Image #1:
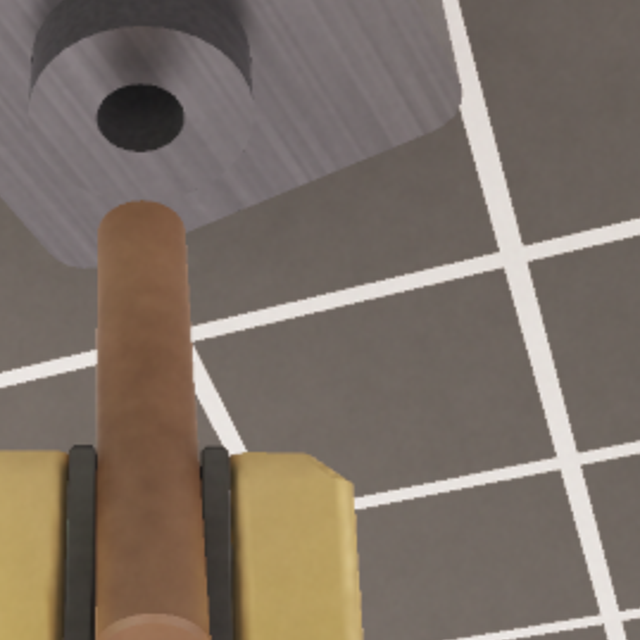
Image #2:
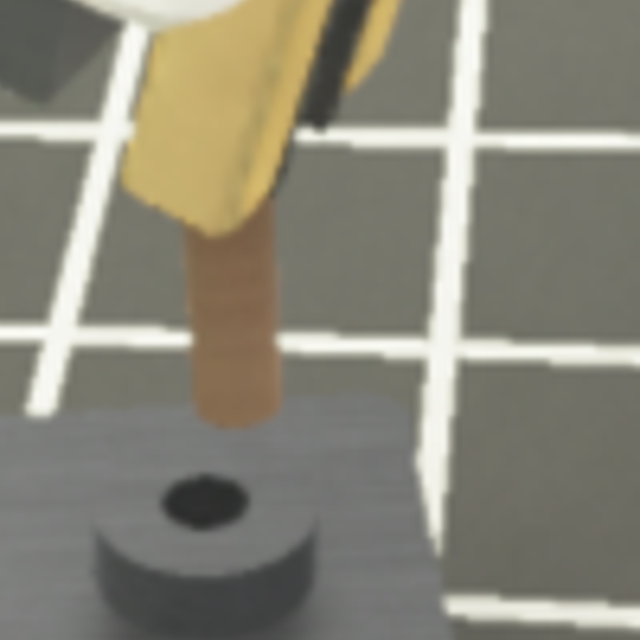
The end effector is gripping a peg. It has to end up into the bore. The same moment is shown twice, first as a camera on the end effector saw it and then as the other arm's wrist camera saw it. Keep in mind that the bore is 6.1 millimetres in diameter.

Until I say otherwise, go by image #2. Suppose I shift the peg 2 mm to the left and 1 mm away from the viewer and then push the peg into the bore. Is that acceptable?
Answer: No. Swing the peg's tail end 4 degrees to the right and 3 degrees toward the viewer, pivoting on its tip. Then make that move, and slide it straight in.
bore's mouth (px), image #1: [140, 118]
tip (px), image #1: [141, 231]
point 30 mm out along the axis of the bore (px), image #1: [140, 461]
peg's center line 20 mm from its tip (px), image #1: [147, 453]
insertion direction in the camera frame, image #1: [0.04, -0.73, 0.68]
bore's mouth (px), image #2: [205, 502]
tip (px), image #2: [238, 406]
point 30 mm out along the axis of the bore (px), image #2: [207, 116]
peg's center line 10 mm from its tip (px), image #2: [230, 276]
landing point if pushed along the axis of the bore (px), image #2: [236, 510]
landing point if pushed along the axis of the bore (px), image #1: [141, 144]
